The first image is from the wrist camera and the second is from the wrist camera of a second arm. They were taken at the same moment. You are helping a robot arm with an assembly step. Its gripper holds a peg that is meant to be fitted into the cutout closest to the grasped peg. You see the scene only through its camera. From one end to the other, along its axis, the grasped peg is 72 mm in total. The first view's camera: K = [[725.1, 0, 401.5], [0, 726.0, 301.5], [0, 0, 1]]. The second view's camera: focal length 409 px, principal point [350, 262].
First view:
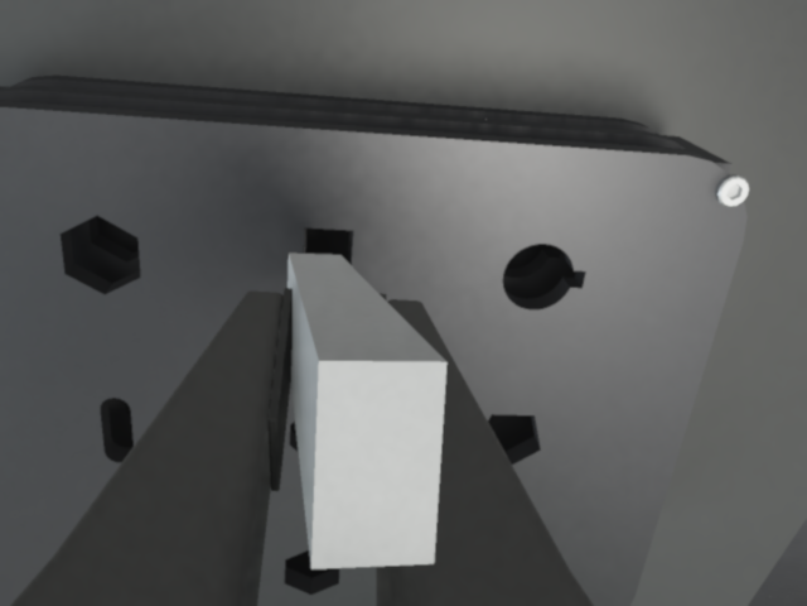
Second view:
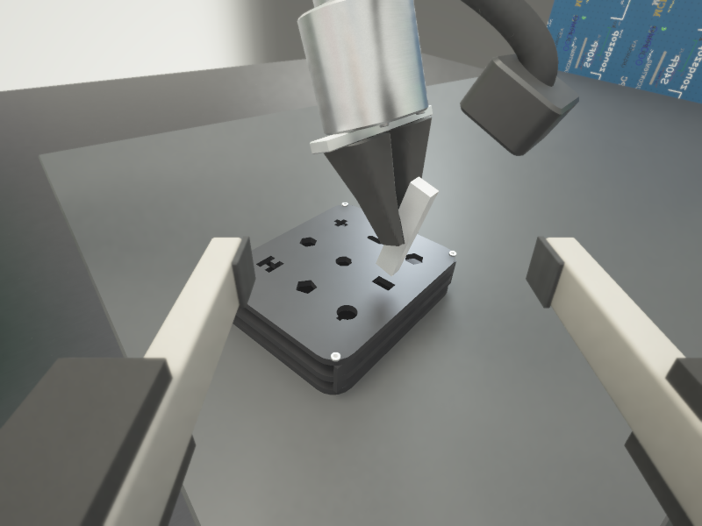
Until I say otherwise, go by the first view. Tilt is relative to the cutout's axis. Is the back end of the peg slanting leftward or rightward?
It slants rightward.
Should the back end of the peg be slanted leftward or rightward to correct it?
It should be slanted leftward.
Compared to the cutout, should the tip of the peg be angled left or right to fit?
Right.
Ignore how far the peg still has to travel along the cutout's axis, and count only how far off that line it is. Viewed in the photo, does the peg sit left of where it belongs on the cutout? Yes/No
Yes
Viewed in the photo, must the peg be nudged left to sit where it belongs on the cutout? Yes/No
No
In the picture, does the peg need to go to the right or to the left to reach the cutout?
It needs to go to the right.
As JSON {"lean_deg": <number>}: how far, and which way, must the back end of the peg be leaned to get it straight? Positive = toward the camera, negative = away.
{"lean_deg": -16}
